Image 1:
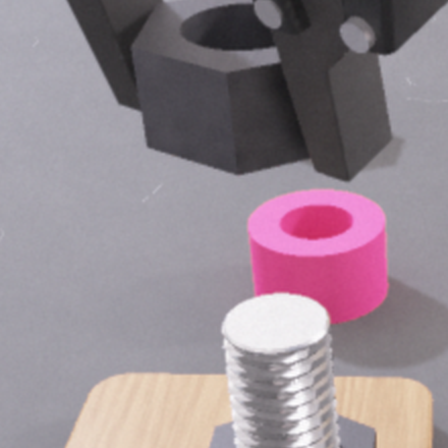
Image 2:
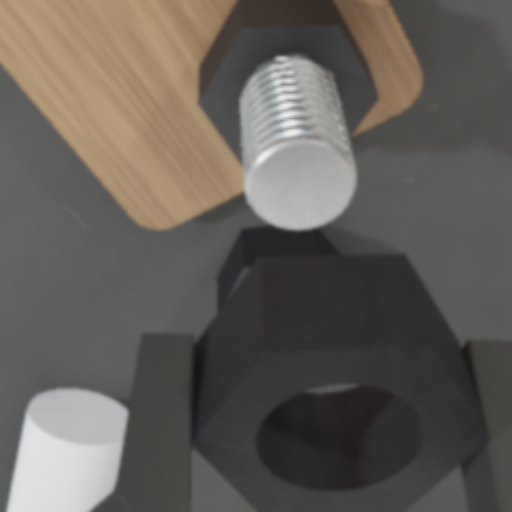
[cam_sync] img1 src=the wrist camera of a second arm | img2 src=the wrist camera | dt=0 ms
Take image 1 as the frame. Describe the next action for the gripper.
It's lined up and straight, so guide it straight on.
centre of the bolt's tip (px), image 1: (275, 320)
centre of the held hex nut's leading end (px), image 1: (256, 125)
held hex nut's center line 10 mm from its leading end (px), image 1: (251, 67)
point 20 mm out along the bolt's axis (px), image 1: (266, 223)
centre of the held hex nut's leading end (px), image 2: (324, 343)
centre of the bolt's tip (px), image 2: (301, 187)
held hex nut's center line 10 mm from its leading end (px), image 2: (332, 397)
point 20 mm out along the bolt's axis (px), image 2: (312, 260)
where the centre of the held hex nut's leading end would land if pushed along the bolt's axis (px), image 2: (301, 187)
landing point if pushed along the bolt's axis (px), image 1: (275, 320)

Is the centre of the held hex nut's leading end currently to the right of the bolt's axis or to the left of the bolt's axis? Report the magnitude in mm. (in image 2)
0.0 mm

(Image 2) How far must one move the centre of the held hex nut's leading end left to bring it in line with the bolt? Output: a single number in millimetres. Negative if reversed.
0.0
